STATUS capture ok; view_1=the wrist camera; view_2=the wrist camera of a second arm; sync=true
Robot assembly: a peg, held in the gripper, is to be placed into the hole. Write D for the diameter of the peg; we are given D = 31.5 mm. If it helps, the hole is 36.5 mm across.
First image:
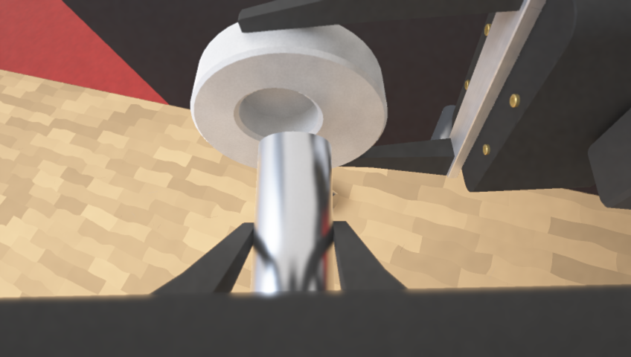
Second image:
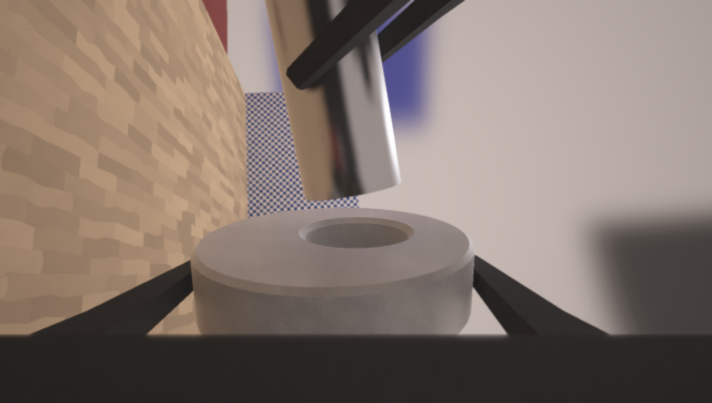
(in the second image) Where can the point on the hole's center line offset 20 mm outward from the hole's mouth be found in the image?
[356, 173]
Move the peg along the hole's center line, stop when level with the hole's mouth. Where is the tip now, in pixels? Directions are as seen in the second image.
[353, 236]
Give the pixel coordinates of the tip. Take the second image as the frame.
[353, 189]
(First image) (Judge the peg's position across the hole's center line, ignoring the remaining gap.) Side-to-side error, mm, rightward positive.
7.7 mm
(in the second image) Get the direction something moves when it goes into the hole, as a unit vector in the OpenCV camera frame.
[0.00, 0.98, 0.18]
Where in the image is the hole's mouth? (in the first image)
[279, 119]
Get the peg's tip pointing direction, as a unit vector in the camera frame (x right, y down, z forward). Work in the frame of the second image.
[0.17, 0.97, 0.14]
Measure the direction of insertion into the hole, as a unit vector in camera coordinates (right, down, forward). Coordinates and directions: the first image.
[-0.02, -0.87, 0.48]
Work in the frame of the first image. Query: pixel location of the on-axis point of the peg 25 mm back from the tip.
[294, 203]
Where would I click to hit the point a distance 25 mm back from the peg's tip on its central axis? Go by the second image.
[338, 112]
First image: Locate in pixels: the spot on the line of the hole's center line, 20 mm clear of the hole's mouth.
[277, 156]
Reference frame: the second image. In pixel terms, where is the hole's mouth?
[356, 230]
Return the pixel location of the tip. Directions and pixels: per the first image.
[295, 147]
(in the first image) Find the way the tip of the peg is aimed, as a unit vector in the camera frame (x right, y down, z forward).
[-0.01, -0.95, 0.33]
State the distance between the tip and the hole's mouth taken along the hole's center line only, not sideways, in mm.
15.6
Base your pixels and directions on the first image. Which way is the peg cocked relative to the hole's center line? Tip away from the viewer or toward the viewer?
Toward
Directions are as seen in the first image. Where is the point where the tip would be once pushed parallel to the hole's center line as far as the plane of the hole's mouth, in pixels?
[295, 119]
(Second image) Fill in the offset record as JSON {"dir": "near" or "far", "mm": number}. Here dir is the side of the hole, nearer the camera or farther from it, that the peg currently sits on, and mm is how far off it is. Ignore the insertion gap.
{"dir": "near", "mm": 7.6}
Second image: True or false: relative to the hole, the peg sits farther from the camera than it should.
False
